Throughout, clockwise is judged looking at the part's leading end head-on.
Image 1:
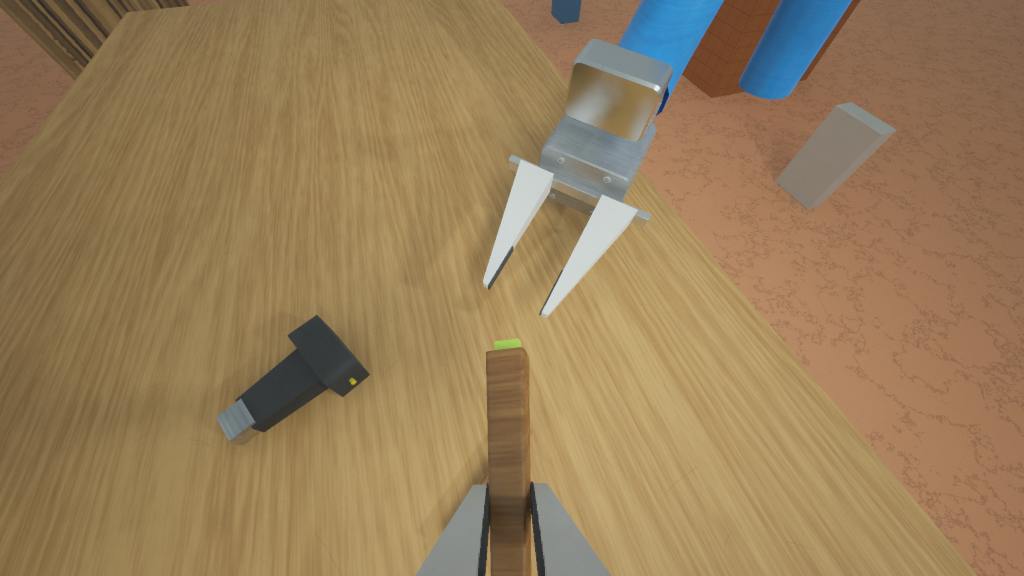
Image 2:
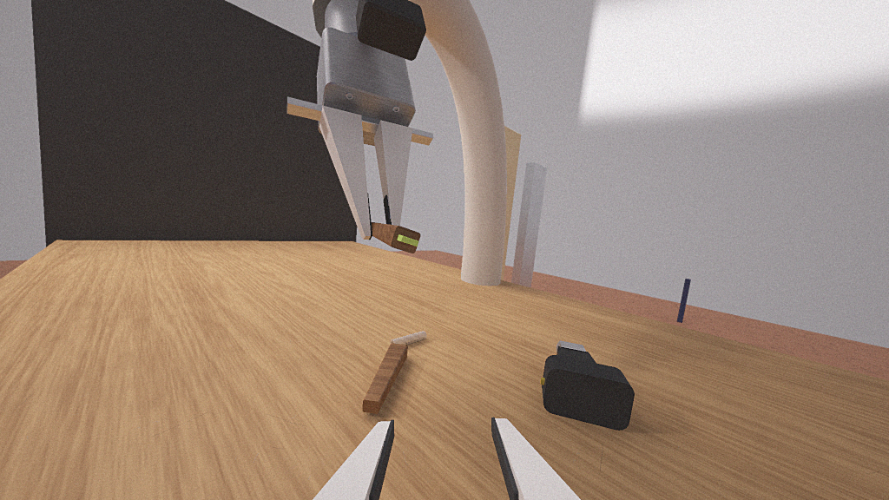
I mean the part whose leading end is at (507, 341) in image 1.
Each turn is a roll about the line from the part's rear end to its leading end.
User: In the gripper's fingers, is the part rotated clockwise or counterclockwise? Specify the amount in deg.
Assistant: 14 degrees clockwise
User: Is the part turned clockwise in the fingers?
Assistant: Yes
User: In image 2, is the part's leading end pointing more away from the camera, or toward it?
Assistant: Toward
